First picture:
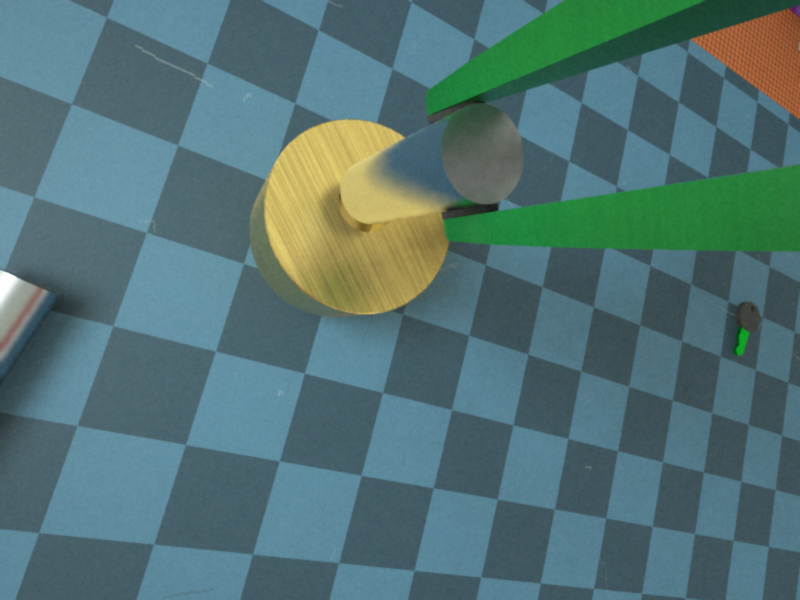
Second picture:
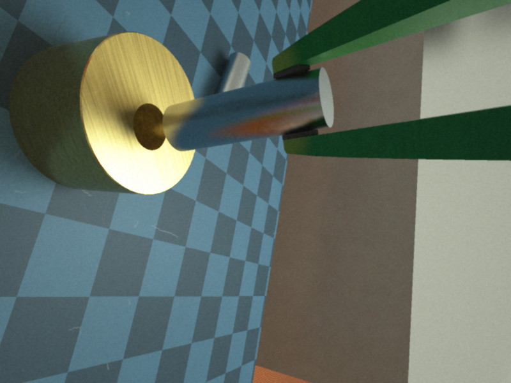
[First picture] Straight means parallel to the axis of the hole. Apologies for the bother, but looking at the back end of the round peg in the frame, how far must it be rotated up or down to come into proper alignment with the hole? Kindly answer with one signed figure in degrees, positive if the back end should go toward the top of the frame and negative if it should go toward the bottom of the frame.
+7.4°
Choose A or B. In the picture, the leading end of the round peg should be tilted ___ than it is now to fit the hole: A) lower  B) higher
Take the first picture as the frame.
A
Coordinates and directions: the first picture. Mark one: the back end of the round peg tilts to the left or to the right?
right
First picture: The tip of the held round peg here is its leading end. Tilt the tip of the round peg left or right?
Right
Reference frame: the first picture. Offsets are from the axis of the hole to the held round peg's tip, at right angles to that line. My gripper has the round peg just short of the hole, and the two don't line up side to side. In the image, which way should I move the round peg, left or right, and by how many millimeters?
Right, 3.6 mm
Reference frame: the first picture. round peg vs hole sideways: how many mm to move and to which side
3.6 mm, right
